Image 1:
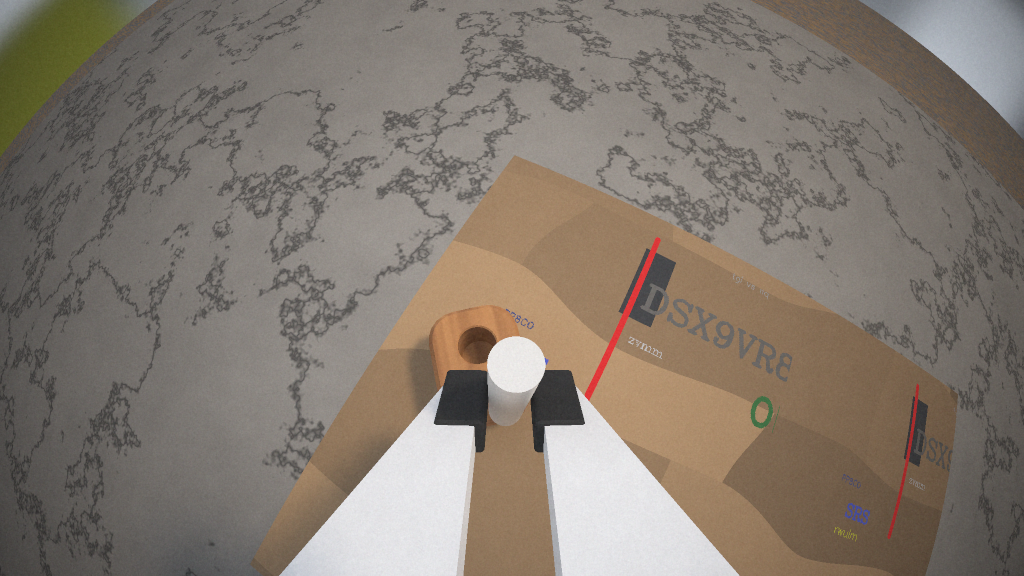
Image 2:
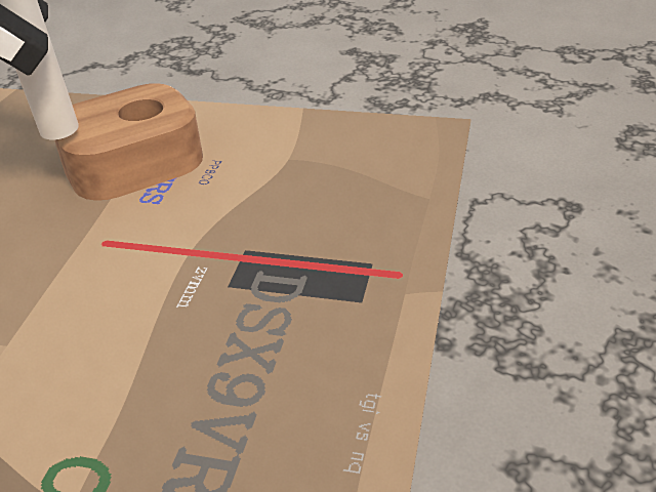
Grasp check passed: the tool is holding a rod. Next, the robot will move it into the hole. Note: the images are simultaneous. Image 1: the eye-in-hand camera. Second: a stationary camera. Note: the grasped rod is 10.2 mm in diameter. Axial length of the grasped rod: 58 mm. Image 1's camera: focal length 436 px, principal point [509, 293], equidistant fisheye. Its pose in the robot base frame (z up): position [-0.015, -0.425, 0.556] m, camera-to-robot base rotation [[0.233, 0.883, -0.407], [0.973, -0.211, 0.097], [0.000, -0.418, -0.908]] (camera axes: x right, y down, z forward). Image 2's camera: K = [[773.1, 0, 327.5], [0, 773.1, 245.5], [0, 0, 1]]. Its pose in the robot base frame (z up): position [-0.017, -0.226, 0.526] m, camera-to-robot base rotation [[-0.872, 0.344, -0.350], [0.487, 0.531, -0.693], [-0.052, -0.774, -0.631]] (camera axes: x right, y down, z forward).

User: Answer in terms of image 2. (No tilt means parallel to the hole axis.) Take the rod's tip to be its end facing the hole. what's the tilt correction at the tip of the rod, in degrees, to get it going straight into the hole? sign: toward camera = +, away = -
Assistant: +2°
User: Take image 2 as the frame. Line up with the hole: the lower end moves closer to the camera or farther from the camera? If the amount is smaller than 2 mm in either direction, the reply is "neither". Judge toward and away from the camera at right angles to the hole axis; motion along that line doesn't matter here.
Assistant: Farther
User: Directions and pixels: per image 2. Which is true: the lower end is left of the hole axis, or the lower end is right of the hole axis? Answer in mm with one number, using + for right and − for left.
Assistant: -22
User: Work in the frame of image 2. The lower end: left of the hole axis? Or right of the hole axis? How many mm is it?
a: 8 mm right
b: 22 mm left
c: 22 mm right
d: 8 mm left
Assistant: b
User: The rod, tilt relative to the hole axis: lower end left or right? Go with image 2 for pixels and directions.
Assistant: Right
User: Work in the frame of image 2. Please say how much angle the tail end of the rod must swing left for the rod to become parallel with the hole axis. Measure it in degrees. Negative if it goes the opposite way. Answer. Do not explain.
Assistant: -2
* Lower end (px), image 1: [505, 409]
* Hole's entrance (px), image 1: [477, 344]
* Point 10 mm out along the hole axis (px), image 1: [474, 334]
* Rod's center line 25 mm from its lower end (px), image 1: [508, 395]
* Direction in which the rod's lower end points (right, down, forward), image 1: [-0.04, 0.39, 0.92]
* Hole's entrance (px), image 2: [140, 108]
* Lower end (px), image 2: [59, 129]
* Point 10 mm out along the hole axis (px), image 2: [133, 76]
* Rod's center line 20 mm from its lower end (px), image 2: [35, 61]
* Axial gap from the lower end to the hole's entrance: 3 mm
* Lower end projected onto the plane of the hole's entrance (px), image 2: [62, 139]
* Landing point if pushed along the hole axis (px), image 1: [505, 411]
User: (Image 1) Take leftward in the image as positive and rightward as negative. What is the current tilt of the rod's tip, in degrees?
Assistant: 2°
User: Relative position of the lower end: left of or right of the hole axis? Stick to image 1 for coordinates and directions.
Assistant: Right
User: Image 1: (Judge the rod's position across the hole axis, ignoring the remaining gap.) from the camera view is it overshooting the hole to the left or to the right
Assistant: to the right
